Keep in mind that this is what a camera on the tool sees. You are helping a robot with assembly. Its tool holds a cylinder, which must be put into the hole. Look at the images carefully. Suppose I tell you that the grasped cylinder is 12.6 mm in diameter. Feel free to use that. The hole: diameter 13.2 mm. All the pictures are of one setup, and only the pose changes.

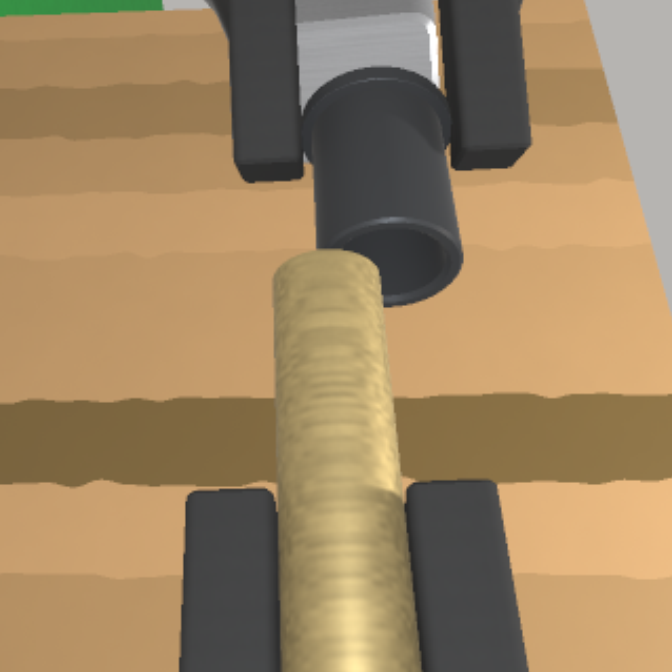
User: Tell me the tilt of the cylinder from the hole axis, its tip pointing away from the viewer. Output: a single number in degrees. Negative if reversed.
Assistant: -3
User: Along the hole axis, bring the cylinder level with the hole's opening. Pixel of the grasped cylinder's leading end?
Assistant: [325, 268]
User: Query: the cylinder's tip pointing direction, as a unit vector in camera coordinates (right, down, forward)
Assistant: [0.00, -0.78, 0.62]

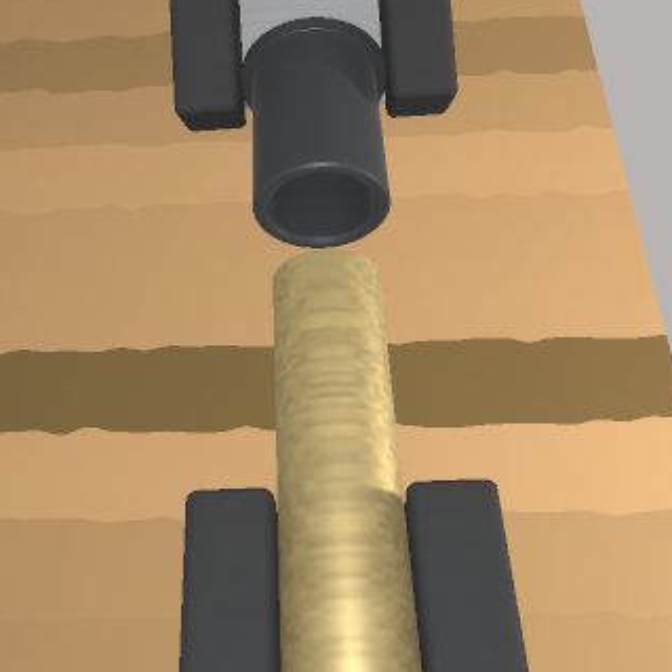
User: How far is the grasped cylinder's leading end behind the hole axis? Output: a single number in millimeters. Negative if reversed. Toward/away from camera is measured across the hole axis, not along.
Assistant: 0.0
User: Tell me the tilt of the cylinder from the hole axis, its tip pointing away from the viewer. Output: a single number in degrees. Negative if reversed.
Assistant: 0
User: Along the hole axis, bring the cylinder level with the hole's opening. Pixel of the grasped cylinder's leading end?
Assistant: [321, 209]
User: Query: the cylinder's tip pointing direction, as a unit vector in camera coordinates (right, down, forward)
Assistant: [0.00, -0.78, 0.62]

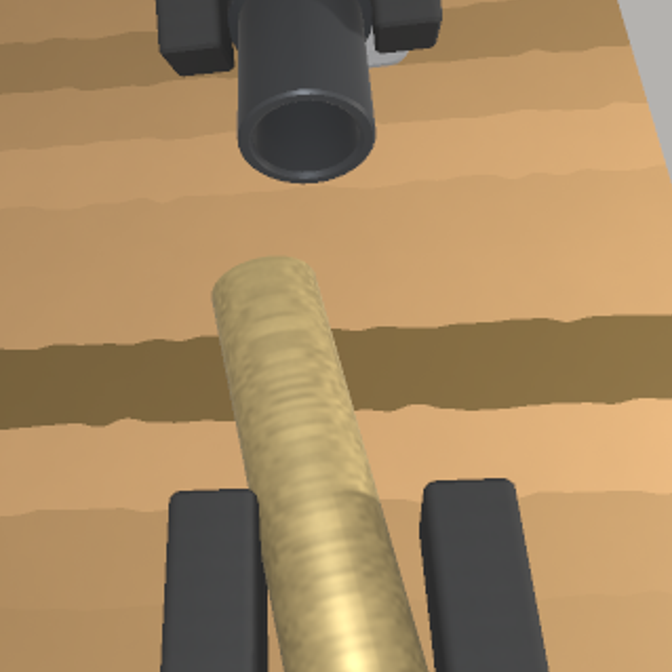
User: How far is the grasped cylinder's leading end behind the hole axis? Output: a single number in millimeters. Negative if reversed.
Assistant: 6.5
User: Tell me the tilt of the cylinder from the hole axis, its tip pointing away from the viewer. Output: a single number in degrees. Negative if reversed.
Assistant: 1
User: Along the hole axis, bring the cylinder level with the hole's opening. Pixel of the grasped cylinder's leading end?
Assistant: [262, 176]
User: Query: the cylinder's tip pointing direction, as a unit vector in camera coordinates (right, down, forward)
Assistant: [-0.18, -0.75, 0.64]

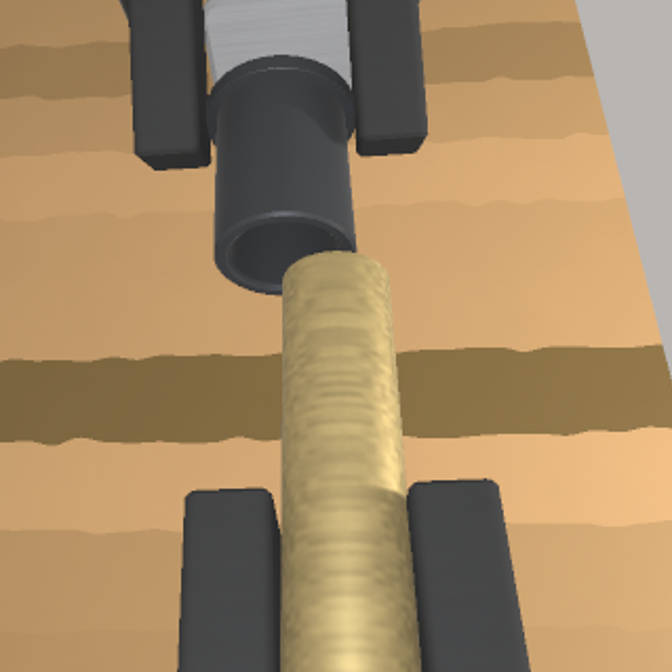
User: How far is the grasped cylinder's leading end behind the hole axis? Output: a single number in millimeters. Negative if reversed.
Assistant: 1.1
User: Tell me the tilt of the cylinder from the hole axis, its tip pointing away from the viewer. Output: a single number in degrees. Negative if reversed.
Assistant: 1
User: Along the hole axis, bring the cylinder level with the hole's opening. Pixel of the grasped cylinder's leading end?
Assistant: [334, 260]
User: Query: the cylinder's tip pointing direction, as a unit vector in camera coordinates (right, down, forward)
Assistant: [0.03, -0.77, 0.64]

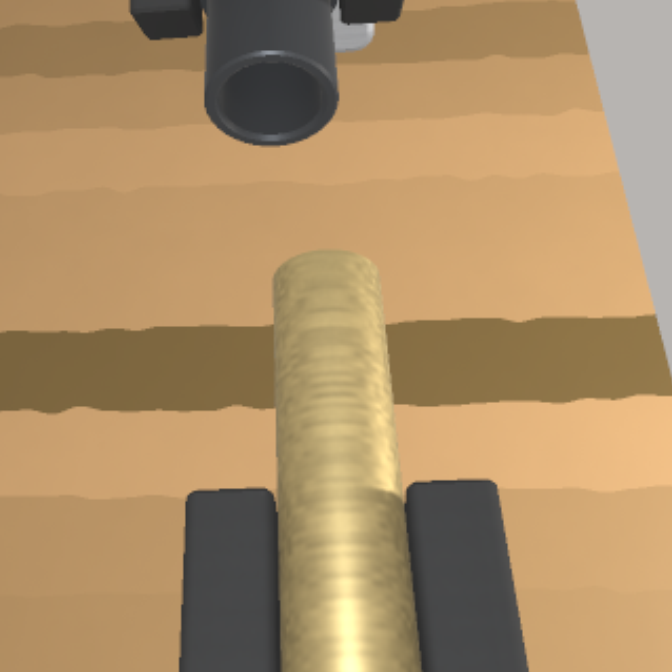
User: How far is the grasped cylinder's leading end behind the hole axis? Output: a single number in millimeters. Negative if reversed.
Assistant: 7.0
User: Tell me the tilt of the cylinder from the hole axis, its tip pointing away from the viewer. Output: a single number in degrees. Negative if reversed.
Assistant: 0
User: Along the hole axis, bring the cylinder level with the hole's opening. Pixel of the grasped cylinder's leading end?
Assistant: [317, 138]
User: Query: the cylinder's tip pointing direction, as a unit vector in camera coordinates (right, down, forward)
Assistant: [0.00, -0.78, 0.62]

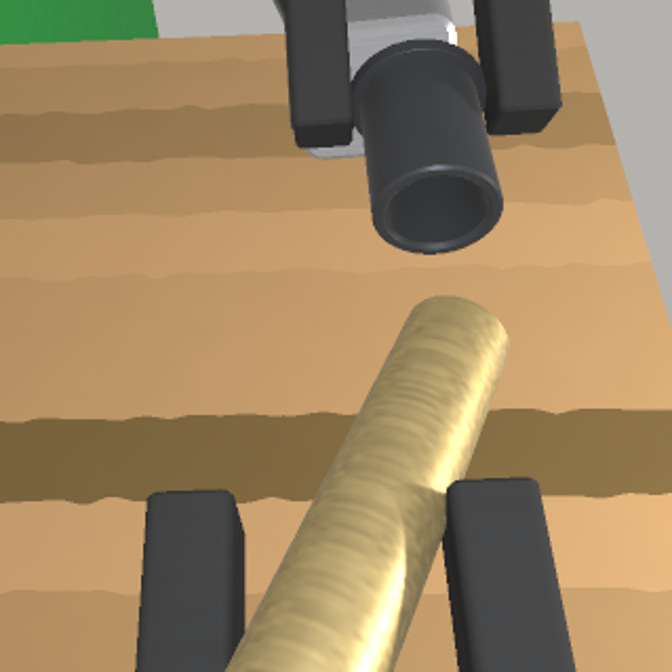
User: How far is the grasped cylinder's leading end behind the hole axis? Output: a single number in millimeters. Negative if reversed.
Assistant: 3.0
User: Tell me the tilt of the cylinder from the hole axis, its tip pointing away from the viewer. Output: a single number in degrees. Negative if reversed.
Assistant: 18
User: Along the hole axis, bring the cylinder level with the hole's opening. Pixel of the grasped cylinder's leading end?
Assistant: [437, 229]
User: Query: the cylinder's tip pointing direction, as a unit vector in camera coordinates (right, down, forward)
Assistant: [0.43, -0.51, 0.75]

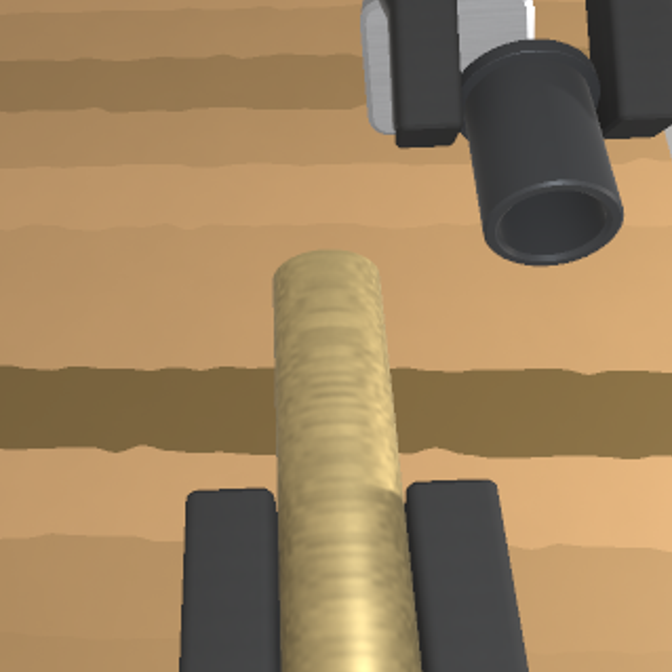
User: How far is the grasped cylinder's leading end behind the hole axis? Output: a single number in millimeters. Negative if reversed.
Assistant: -8.9
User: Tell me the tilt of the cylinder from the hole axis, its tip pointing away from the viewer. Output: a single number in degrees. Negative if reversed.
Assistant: -2
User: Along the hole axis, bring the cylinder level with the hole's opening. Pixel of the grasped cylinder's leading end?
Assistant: [324, 209]
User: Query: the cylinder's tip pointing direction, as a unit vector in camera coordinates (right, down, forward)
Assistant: [0.00, -0.78, 0.62]

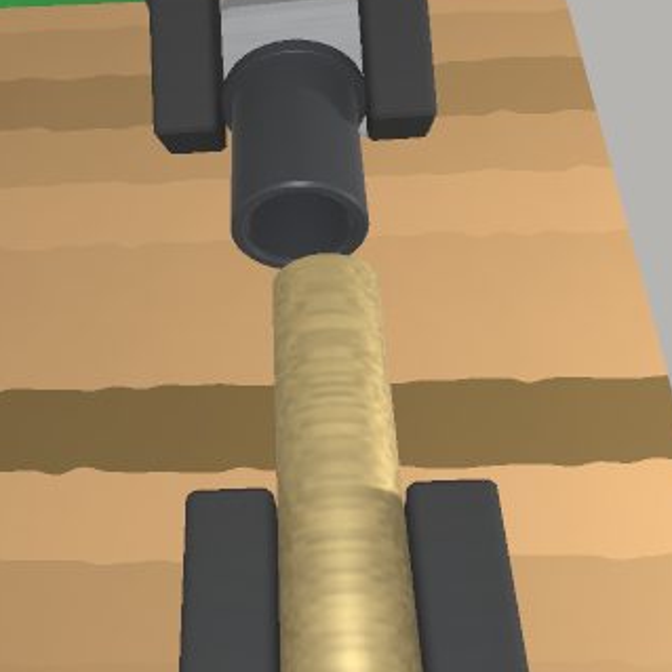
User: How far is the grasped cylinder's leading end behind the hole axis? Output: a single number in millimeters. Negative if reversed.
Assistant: 0.9
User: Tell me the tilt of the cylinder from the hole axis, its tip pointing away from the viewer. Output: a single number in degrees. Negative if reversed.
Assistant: 0
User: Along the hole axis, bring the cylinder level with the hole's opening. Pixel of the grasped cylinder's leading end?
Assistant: [322, 233]
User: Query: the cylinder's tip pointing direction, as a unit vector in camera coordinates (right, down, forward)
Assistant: [0.00, -0.75, 0.66]
